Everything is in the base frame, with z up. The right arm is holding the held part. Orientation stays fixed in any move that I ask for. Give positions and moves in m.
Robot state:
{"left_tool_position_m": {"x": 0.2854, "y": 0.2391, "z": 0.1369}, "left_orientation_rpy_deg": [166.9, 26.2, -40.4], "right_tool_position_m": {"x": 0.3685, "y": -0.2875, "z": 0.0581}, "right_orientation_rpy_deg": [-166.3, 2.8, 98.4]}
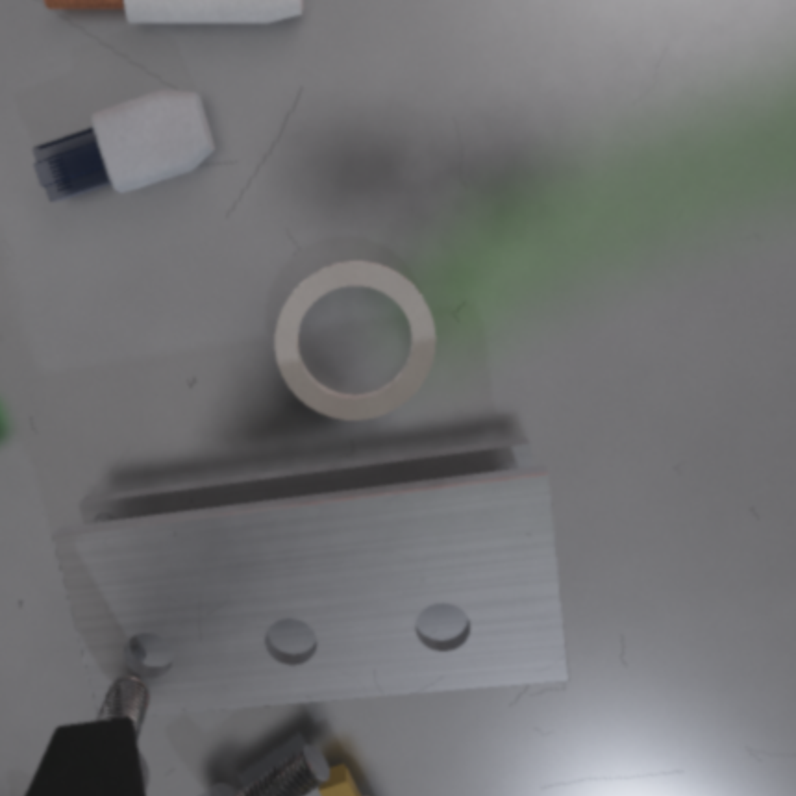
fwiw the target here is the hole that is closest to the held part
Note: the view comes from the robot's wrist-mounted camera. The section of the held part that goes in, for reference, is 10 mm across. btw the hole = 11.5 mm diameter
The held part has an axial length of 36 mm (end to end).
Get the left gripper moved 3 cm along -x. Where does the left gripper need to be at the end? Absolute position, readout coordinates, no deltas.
{"x": 0.2554, "y": 0.2391, "z": 0.1369}
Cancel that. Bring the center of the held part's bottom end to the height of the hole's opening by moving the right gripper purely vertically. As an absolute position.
{"x": 0.3685, "y": -0.2875, "z": 0.0544}
